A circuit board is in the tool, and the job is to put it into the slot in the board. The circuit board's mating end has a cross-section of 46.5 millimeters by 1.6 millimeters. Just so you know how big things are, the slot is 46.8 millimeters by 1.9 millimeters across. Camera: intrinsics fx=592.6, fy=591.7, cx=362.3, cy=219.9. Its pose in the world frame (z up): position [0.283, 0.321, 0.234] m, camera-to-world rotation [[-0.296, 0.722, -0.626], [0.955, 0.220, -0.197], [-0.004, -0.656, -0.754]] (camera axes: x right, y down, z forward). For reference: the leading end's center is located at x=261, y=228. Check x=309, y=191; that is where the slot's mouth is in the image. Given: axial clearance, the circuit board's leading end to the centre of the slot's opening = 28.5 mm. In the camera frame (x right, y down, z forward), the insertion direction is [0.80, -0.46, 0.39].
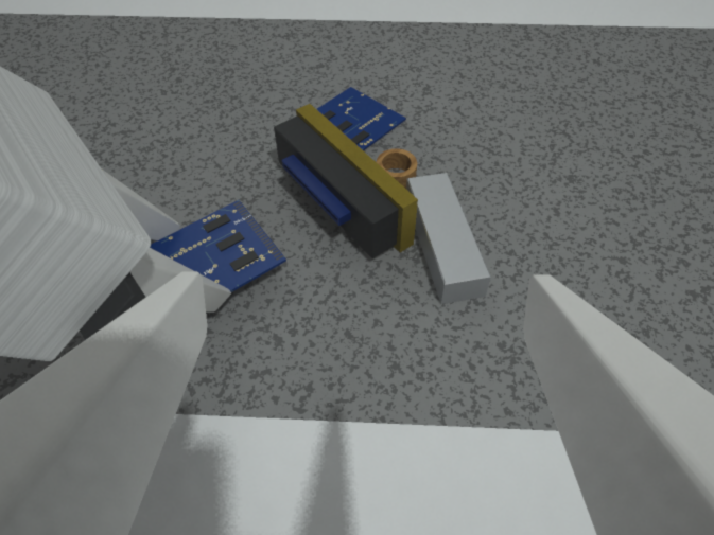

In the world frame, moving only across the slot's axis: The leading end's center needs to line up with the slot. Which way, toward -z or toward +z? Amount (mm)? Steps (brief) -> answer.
Move toward the bottom of the picture ≈ -5.1 mm, along [0.45, 0.63, -0.64]
Move away from the viewer ≈ -5.6 mm, along [-0.37, -0.52, -0.77]
z: -5.1 × -0.64 + -5.6 × -0.77 = 7.6 mm
So: +z, 7.6 mm
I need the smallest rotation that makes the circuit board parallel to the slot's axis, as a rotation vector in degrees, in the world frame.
[-1, -1, 1]
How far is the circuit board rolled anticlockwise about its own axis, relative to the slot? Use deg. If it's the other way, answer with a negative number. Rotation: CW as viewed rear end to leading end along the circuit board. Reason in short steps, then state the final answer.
Across its leading end, its midline runs from x=239, y=200 to x=286, y=259
Matched to the slot, that would run from x=239, y=200 to x=286, y=259
So it's rolled about 0°
So: 0
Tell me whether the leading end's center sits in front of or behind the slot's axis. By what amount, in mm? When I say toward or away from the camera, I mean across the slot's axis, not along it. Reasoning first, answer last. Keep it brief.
Leading end at x=261, y=228, slot at x=309, y=191
Gap along the axis ≈ 28.5 mm
Pushed straight in, it lands at x=310, y=202
Its miss has a component of 3.8 px away from the viewer
Scale that way ≈ 0.68 px/mm
Offset = 3.8 / 0.68 = 5.6 mm
So: behind, 5.6 mm
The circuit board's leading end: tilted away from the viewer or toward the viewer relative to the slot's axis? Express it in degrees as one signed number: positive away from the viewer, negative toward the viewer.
-2
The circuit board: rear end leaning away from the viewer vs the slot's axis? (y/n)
yes
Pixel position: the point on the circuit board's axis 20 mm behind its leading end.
x=224, y=248
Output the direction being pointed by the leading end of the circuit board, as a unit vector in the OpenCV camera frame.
[0.81, -0.46, 0.36]
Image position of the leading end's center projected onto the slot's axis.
x=259, y=218
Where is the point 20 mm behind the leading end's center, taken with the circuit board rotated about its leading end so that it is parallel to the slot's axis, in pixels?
x=225, y=248
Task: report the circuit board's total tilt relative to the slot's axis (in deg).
2°
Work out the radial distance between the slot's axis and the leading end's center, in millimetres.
7.6 mm
